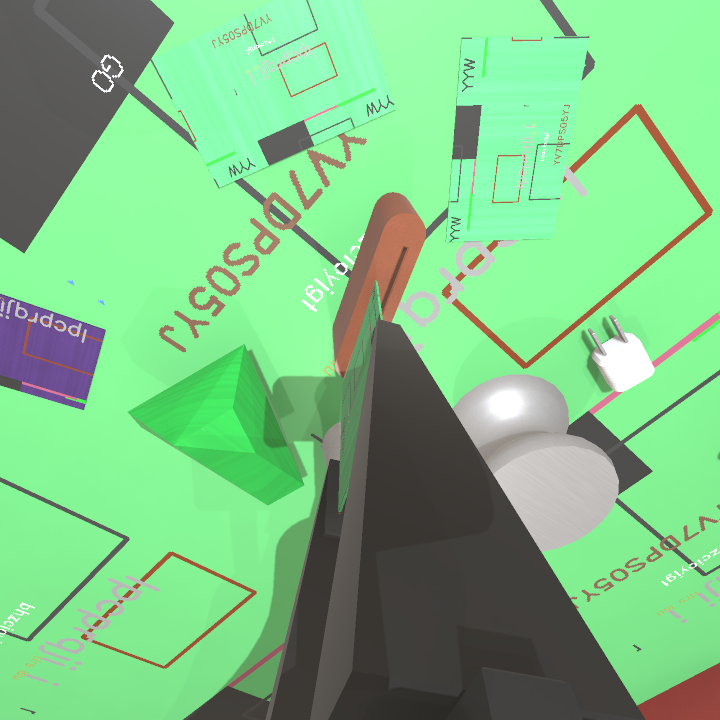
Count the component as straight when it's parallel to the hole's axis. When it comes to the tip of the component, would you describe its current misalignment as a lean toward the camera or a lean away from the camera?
Away
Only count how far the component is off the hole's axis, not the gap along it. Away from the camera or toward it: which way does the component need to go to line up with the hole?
toward
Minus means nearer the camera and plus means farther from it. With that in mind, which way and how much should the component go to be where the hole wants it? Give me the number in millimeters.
-11.4 mm
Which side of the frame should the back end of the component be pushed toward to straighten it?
Right
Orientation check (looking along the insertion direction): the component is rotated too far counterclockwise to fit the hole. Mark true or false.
True
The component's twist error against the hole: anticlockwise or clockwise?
The twist error is anticlockwise.
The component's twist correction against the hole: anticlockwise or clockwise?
The twist correction is clockwise.
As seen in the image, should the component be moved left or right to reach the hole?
Right
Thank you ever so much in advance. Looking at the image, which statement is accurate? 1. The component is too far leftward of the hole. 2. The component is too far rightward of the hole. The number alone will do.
1
